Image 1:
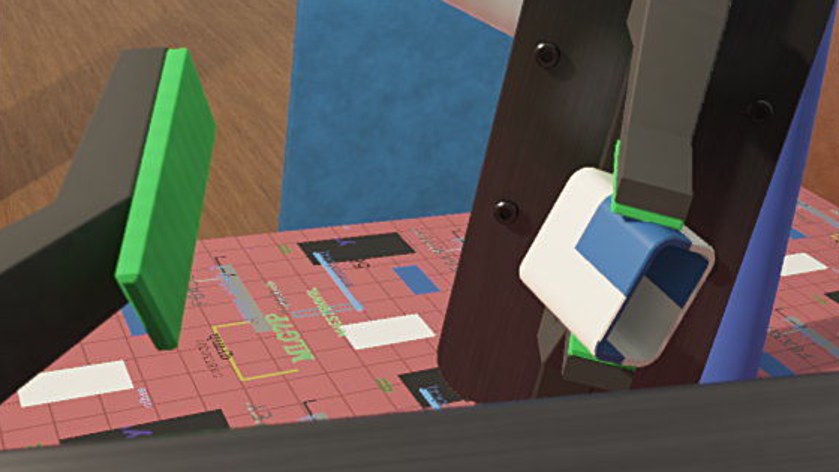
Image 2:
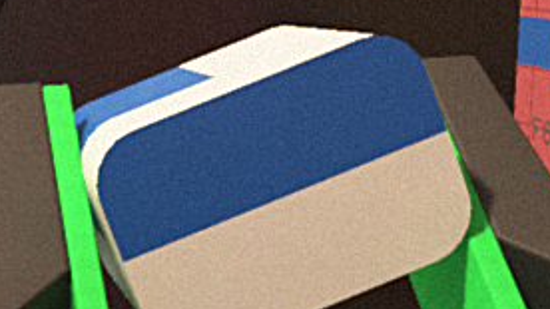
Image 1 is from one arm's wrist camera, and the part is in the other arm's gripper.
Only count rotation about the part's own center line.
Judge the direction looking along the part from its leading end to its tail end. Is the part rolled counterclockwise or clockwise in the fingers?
clockwise
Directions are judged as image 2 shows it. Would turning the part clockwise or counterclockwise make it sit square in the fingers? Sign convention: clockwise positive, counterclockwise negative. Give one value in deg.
18
